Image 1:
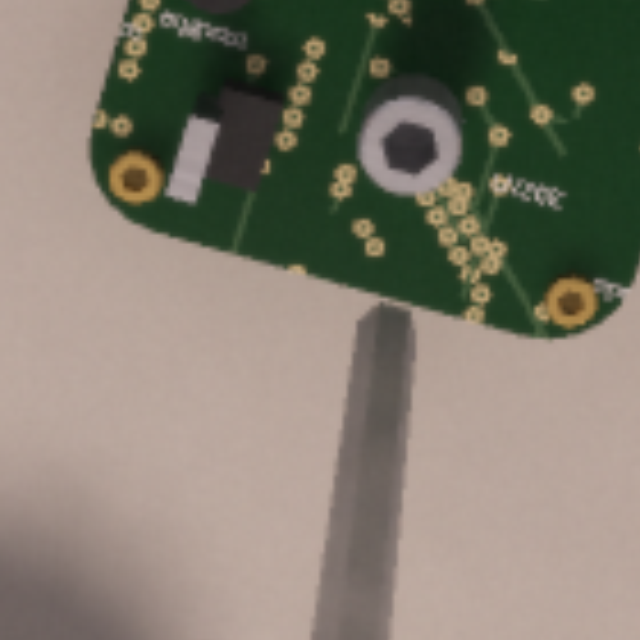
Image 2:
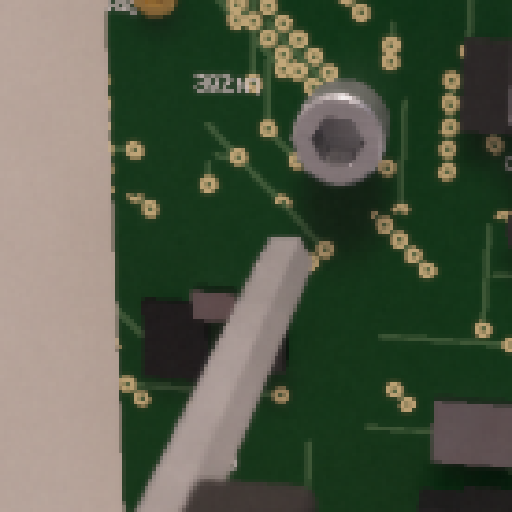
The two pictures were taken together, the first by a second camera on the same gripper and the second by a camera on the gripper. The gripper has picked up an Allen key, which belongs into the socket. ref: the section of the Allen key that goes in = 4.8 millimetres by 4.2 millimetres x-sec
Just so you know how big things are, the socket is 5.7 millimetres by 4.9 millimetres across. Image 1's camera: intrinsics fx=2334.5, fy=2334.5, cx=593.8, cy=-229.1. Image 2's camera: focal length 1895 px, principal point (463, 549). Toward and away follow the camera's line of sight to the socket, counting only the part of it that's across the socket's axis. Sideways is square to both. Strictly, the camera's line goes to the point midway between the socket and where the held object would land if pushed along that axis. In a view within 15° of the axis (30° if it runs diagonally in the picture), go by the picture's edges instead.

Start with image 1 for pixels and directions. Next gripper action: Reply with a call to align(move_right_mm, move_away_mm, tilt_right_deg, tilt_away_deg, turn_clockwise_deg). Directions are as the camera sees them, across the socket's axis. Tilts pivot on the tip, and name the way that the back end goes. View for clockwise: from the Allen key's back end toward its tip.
align(0.1, 0.0, 0, 0, 0)
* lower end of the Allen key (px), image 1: (387, 327)
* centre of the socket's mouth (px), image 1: (409, 148)
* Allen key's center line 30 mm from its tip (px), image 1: (363, 534)
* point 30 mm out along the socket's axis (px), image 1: (393, 286)
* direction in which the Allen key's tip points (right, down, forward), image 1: [-0.03, -0.21, 0.98]
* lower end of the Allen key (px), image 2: (286, 259)
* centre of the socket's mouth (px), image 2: (337, 141)
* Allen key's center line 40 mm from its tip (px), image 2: (200, 453)
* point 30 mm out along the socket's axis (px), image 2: (297, 232)
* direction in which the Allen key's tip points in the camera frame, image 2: [0.06, -0.46, 0.88]
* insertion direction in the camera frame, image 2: [0.06, -0.46, 0.88]
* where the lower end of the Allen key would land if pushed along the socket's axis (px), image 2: (338, 141)
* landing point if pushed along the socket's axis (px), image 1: (408, 148)
